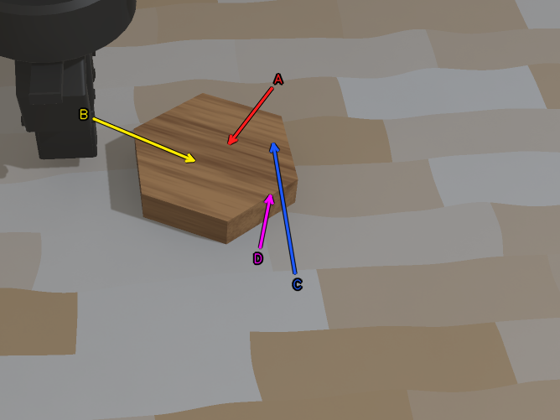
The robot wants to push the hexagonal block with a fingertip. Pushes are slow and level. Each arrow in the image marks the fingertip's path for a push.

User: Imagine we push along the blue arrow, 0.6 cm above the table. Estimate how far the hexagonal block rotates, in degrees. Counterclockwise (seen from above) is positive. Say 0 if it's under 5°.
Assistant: 41
